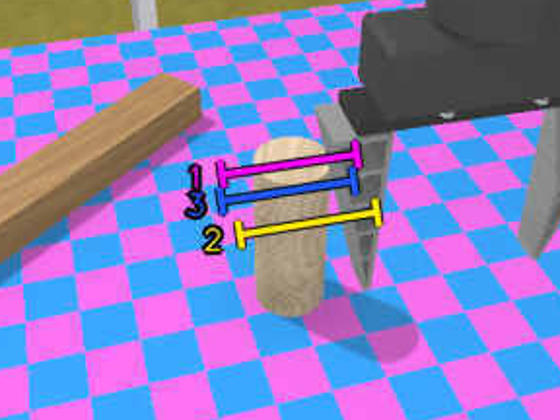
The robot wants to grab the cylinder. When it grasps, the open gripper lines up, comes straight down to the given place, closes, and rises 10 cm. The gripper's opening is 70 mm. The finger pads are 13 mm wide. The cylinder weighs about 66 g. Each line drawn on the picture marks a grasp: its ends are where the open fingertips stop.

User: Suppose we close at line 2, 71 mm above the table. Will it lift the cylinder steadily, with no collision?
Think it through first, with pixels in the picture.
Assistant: Open fingertips: [239, 234] and [376, 212]
Way in: clear.
The fingers overlap it by 24 mm from their tips.
They meet a corner or a slope.
That's too steep for friction to hold.
Answer: No.
